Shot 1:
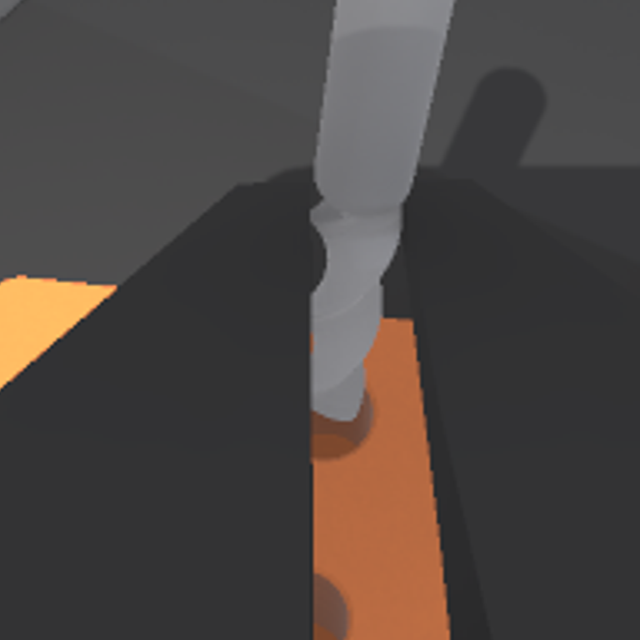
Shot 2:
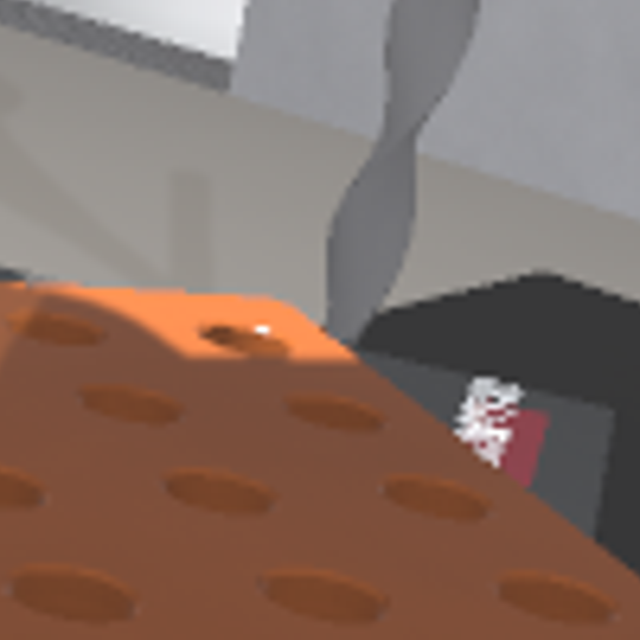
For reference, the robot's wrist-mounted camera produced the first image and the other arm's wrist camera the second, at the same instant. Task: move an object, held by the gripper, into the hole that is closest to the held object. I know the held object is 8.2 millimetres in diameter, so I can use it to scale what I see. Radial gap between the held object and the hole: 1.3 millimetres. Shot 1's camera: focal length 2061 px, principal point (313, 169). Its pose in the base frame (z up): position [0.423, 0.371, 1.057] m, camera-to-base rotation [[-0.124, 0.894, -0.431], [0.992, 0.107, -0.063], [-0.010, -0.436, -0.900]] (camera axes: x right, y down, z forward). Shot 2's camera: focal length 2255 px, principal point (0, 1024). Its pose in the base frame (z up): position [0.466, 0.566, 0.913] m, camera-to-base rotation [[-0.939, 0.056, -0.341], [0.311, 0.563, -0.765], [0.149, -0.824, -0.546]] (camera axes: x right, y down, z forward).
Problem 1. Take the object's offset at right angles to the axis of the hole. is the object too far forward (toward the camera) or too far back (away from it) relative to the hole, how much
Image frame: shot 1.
too far forward, 1.3 mm
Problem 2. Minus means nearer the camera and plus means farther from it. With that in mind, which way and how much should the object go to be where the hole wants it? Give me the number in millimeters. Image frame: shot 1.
+1.3 mm
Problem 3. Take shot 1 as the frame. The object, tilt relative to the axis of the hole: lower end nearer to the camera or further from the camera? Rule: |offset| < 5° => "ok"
ok
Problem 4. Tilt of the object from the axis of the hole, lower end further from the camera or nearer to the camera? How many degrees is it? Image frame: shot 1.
1° nearer
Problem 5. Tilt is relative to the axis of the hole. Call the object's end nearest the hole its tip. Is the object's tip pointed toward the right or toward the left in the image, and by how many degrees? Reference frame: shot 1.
Toward the left, 4°
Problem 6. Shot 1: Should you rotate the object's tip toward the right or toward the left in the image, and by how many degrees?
Toward the right, 4°
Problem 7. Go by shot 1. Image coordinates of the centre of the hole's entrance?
(324, 411)
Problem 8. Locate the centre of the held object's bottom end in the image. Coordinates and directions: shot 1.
(323, 396)
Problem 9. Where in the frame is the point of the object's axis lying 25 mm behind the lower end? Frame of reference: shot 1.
(339, 304)
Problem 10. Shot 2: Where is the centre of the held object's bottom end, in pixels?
(342, 330)
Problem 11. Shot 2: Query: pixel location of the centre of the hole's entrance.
(334, 411)
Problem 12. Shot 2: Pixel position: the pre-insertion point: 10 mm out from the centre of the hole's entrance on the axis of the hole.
(357, 316)
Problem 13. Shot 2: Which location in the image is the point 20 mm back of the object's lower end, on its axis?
(400, 130)
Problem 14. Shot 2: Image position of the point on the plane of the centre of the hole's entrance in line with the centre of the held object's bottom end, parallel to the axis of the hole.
(323, 411)
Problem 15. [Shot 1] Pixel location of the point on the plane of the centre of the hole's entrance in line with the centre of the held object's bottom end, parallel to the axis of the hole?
(323, 422)
